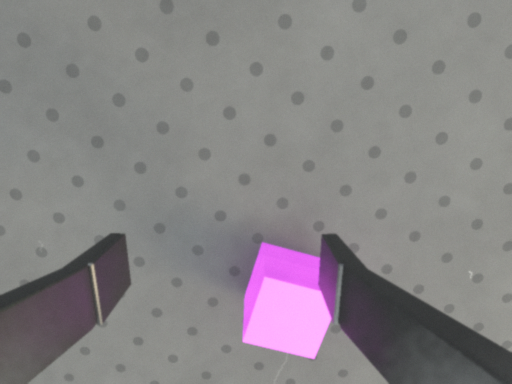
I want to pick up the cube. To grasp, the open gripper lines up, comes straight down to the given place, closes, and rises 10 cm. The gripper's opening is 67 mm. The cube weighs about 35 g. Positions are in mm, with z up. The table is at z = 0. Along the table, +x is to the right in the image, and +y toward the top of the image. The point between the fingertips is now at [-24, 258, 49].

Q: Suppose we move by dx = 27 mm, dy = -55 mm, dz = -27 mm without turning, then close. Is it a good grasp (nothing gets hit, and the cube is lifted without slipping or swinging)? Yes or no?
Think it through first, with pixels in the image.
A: Open fingertips: [220, 334] and [357, 334]
Their height above the table: 22 mm
Way in: clear.
The fingers overlap it by 12 mm from their tips.
Width at the pads: 35 mm
Once gripped, the pads press on it about 5° from head-on.
Weight: about 35 g
Center of mass: [286, 296], 15 mm horizontally from the middle of where it's gripped
The pads can hold that.
Answer: Yes
